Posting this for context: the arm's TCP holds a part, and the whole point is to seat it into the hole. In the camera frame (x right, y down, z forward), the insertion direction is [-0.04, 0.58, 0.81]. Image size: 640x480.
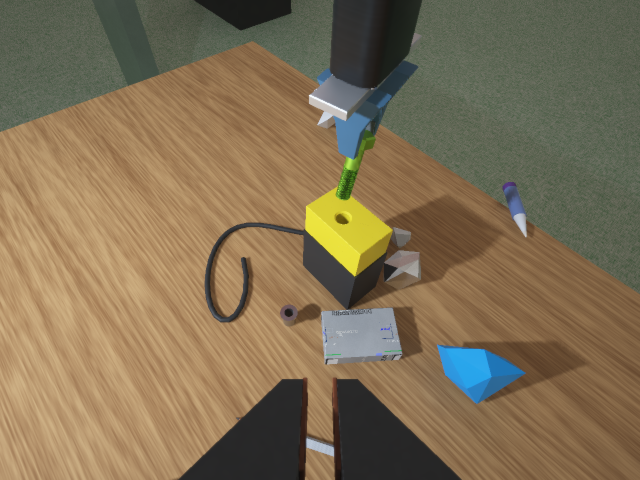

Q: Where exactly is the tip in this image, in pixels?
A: (342,196)

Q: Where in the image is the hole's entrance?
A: (343,217)

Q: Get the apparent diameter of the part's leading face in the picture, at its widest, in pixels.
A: 14

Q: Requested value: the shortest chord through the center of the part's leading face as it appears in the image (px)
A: 7

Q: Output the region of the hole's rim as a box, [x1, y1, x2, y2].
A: [336, 212, 350, 223]

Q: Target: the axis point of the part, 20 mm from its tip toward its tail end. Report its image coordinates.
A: (349,174)

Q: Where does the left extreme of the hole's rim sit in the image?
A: (336,216)

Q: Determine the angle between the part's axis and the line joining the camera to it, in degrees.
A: 60

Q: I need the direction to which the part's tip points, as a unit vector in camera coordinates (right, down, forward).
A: [-0.21, 0.77, 0.61]

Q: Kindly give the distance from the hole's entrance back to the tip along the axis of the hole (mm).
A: 30.6

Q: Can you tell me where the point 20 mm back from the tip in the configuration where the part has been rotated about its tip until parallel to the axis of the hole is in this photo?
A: (345,178)

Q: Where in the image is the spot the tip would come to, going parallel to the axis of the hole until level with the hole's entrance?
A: (339,220)

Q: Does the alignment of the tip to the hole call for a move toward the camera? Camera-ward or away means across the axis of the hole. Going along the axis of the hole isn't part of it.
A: no

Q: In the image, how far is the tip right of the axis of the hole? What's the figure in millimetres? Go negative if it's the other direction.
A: -3.0

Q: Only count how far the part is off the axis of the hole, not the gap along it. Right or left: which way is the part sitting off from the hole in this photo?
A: left

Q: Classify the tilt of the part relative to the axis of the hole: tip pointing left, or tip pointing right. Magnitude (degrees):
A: 8° left

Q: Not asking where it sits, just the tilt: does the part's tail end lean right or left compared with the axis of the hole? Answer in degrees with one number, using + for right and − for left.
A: 8

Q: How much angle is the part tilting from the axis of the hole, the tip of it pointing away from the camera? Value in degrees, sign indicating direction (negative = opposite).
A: -17

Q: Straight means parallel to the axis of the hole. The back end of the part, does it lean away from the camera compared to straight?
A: Yes
